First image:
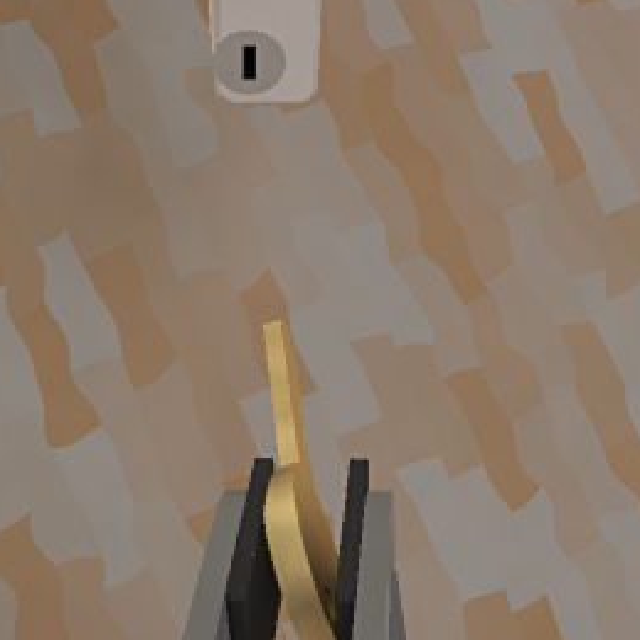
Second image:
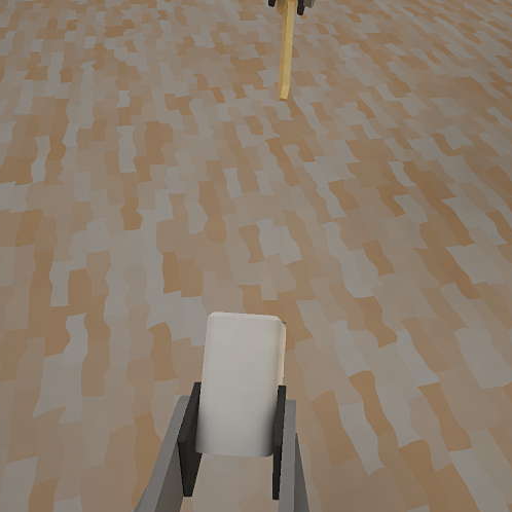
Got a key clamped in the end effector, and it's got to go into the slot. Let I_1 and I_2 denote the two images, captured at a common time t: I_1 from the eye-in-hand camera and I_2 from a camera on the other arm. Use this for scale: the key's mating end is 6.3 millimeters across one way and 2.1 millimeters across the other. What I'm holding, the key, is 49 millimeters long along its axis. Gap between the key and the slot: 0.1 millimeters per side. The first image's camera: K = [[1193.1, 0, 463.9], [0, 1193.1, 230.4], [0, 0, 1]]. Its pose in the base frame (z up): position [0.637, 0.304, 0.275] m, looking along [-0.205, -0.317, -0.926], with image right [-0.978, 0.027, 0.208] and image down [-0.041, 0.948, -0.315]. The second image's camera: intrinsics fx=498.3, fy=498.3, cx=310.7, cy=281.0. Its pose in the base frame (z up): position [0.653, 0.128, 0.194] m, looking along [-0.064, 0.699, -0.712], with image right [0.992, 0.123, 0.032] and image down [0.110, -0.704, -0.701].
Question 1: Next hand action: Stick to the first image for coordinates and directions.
Tilt the key's rear end 3 degrees away from the camera, pivoting on its leading end. Roll it 19 degrees clockwise, as seen from its rear end. Move the key 2 mm toward the camera. Then slide it straight in.

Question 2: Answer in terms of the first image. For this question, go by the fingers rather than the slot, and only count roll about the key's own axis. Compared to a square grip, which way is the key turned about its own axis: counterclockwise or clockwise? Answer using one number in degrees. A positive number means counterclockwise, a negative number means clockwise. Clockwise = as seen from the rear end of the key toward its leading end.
14

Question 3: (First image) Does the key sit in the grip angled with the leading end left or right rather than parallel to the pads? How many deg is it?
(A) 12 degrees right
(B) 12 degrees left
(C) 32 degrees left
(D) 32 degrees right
B
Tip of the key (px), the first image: [277, 326]
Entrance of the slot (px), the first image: [249, 62]
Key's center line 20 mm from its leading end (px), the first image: [292, 435]
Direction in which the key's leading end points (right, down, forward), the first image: [-0.21, -0.55, 0.81]
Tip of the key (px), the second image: [282, 99]
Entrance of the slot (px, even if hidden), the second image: [264, 321]
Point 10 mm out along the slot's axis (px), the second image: [267, 285]
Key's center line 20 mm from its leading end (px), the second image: [286, 36]
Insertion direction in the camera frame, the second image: [-0.06, 0.98, -0.16]
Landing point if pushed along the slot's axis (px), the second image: [264, 321]
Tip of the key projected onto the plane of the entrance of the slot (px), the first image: [249, 71]
